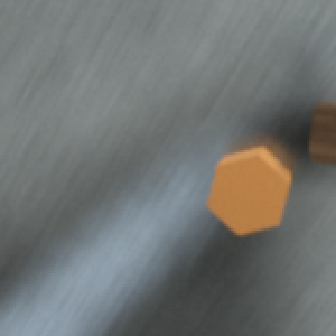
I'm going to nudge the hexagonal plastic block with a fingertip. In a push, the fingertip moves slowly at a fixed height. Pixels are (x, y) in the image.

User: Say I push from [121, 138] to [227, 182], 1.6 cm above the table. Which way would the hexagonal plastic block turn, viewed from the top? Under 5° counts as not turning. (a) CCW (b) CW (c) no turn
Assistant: c
